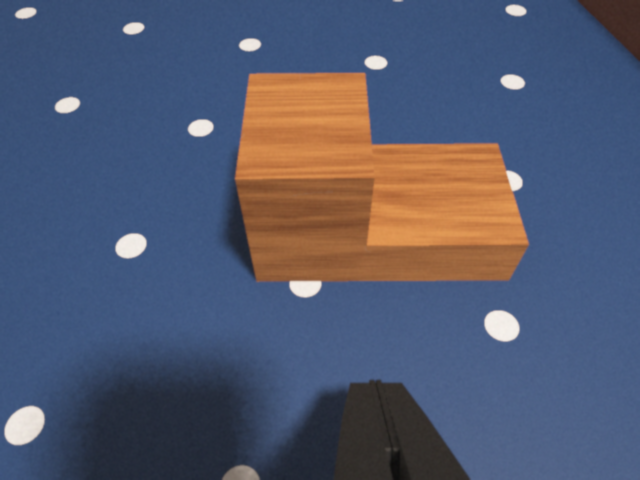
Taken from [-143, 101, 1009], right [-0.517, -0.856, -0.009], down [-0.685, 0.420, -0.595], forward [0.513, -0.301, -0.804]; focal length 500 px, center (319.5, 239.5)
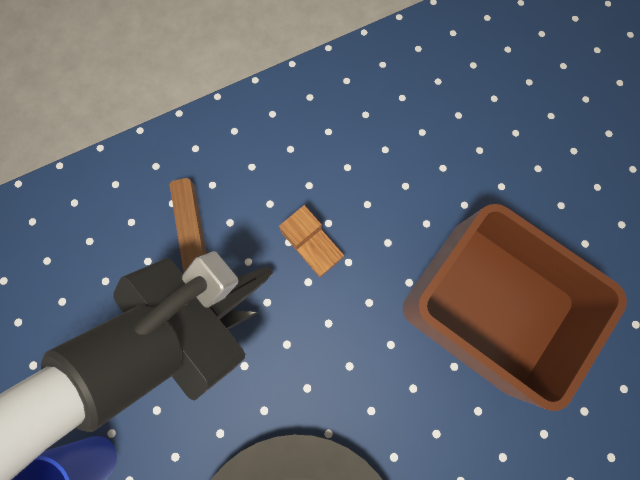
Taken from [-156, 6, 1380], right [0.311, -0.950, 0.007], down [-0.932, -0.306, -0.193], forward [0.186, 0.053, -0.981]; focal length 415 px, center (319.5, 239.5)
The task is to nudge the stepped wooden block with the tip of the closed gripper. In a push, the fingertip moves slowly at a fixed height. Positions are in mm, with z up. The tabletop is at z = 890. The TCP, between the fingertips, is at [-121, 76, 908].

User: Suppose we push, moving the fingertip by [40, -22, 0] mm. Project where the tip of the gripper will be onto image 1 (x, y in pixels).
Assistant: [358, 231]

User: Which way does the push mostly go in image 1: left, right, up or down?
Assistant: up

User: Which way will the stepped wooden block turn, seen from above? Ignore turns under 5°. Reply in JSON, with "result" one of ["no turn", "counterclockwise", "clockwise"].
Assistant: {"result": "no turn"}
